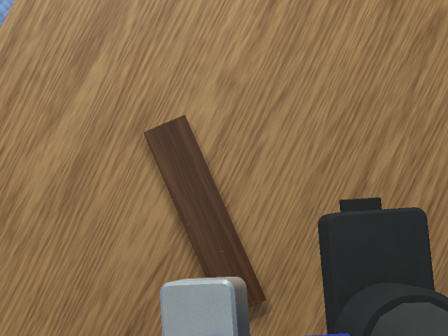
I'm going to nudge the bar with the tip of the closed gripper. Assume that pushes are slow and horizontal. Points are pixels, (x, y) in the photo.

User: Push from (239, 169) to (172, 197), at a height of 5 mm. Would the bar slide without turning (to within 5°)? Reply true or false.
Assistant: false

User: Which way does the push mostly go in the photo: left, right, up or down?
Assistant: left
